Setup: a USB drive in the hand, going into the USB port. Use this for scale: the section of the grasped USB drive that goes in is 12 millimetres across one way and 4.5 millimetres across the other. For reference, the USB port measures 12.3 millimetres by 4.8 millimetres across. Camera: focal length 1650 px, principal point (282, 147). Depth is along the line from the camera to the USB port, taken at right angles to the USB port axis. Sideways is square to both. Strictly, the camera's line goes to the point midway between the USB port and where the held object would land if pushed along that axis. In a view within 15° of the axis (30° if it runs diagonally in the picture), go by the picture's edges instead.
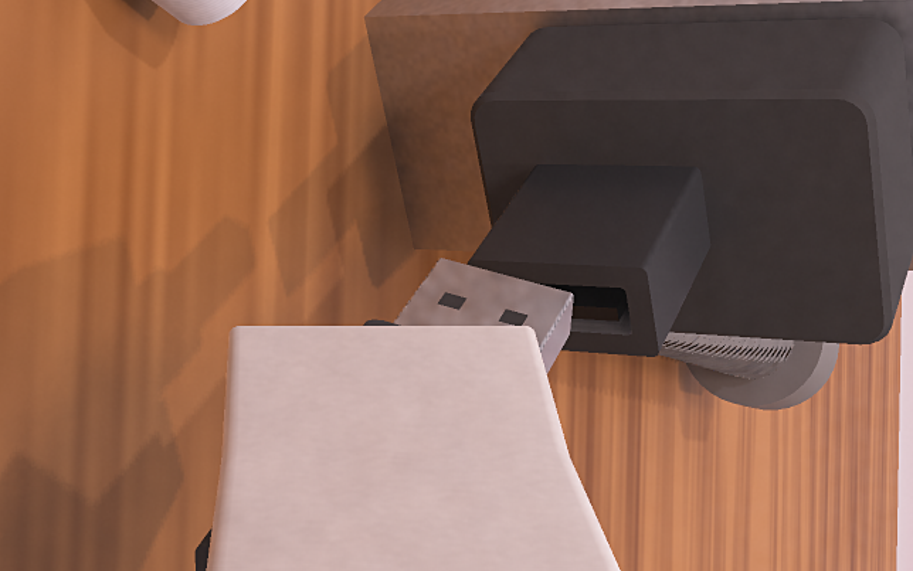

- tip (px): (504, 295)
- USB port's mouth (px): (561, 307)
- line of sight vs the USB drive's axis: 38.7°
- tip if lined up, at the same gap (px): (536, 349)
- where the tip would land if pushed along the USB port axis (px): (530, 255)
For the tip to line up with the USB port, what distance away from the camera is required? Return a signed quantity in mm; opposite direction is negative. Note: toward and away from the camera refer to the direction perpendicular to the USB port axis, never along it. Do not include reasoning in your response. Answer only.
3.2
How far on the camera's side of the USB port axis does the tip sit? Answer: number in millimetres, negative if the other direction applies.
3.2
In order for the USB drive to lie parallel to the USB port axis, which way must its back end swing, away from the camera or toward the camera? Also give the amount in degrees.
0.0°
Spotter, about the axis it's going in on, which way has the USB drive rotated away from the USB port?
Clockwise
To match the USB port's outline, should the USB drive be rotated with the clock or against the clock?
against
